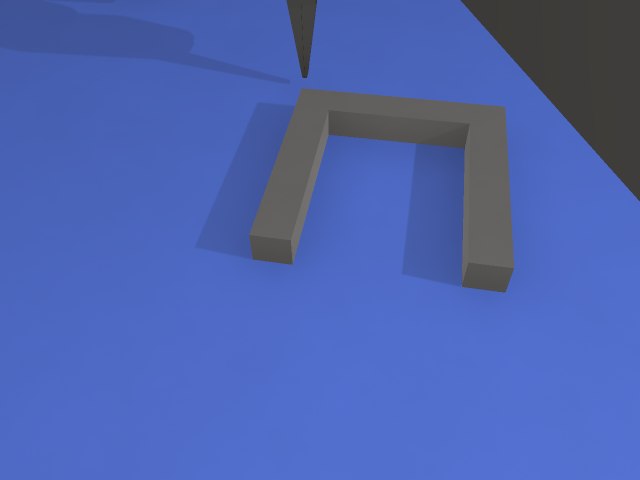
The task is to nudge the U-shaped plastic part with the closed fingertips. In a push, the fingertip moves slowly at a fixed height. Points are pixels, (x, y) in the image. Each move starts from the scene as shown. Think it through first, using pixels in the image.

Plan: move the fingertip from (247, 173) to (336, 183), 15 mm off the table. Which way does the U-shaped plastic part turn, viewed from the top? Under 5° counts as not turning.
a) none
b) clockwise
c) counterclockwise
Center of mass: (392, 161)
Looking along the push, its line passes 33 mm right of the center of mass.
Pushing on the right turns it counterclockwise.
Answer: c

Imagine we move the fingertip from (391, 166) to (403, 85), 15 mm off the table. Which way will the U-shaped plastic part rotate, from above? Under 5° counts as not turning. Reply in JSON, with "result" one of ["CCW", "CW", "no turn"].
Center of mass: (392, 161)
The line of the push goes through the center of mass.
That leaves almost no lever to turn it.
Answer: {"result": "no turn"}
